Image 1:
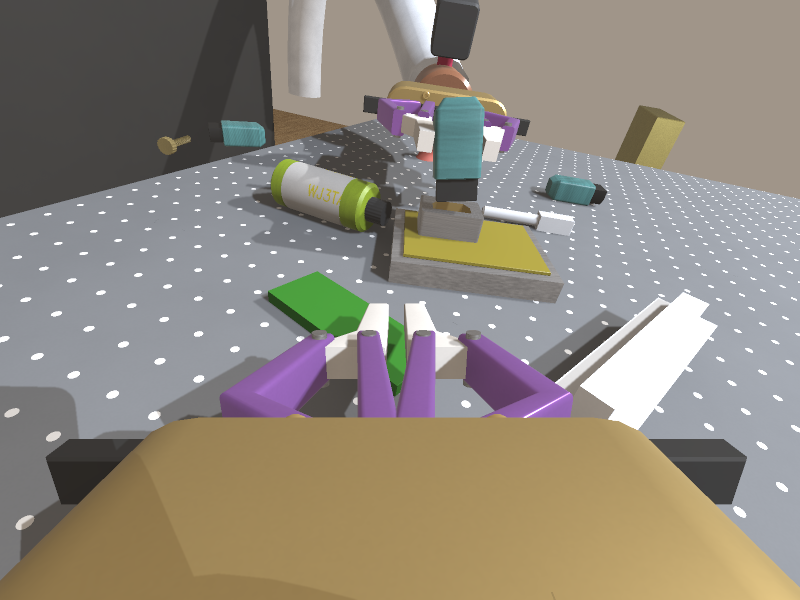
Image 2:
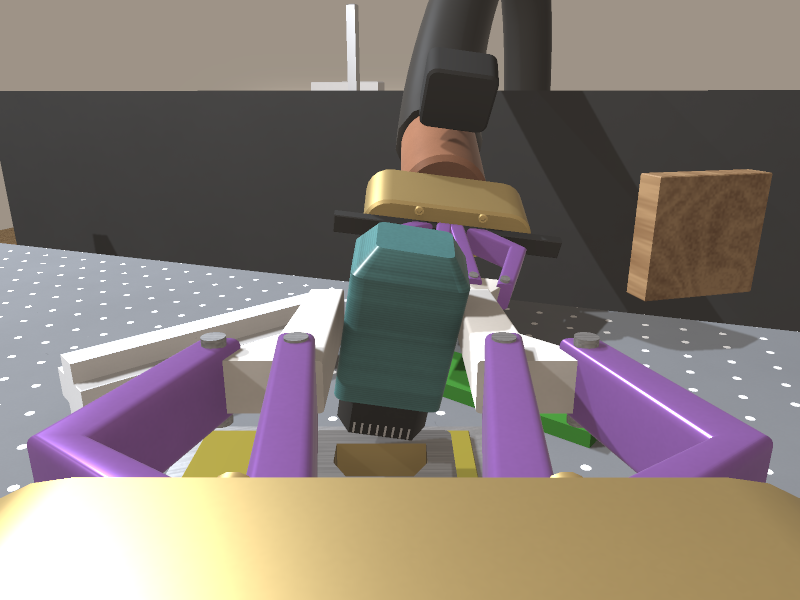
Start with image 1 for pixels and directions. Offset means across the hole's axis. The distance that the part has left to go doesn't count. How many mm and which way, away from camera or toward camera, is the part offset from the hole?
8 mm toward the camera.
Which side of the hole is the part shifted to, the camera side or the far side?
The camera side, 8 mm.
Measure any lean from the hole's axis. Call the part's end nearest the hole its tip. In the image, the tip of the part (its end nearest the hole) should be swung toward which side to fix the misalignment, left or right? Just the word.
left
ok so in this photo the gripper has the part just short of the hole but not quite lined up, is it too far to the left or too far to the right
too far to the right
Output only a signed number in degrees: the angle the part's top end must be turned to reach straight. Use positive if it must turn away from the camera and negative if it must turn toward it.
-11.6
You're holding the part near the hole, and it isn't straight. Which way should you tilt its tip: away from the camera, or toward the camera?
away
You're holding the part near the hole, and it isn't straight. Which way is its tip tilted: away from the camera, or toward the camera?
toward
